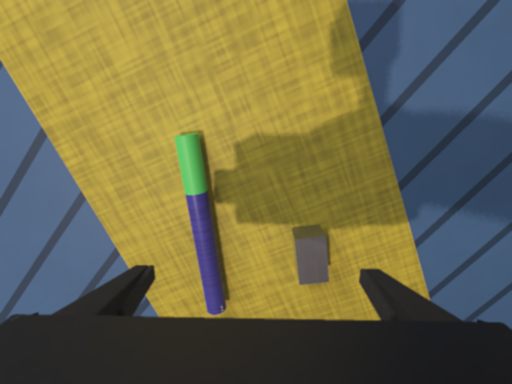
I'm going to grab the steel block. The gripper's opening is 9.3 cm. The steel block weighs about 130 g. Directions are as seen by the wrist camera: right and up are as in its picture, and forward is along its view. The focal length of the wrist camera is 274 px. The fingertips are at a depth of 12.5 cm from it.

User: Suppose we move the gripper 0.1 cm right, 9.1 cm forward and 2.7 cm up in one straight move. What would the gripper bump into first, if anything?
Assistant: The marker
